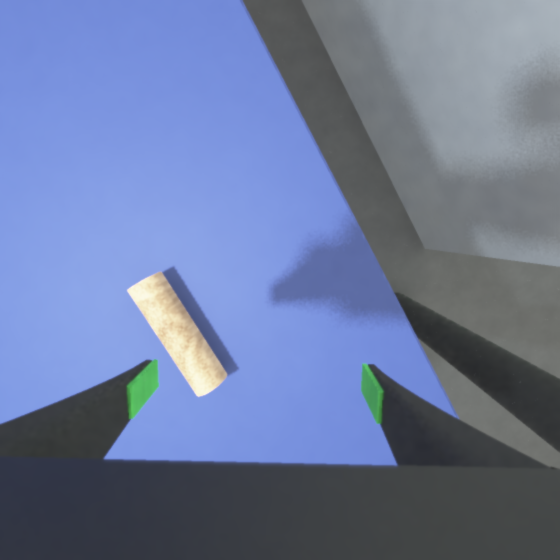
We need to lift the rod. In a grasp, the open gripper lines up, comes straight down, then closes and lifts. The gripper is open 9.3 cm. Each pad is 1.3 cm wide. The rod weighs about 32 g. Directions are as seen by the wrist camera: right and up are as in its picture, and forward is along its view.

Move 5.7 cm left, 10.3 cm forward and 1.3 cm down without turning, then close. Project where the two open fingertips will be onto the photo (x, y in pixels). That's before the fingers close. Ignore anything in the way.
(133, 352) and (254, 354)

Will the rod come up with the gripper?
Yes.

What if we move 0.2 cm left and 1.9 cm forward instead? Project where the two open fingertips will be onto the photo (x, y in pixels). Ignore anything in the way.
(167, 362) and (348, 366)

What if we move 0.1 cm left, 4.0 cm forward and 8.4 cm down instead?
(181, 498) and (342, 502)
